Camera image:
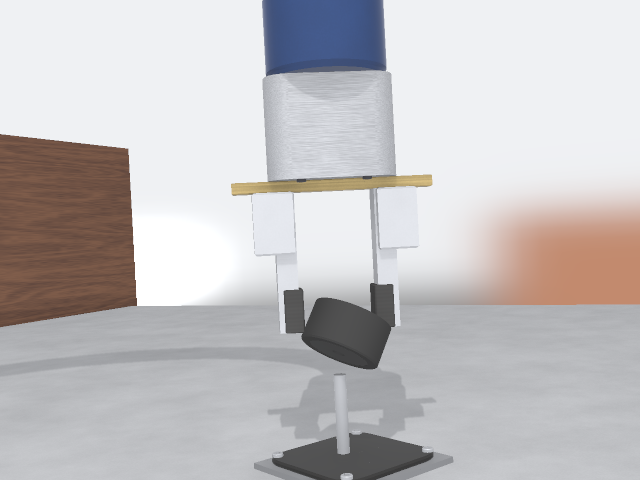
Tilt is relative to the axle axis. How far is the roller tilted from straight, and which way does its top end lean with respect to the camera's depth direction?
22 degrees, top end away from the camera

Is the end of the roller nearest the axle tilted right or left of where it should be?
left

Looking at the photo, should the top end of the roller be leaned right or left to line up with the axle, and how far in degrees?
Left, 24°

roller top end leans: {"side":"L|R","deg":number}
{"side":"R","deg":24}
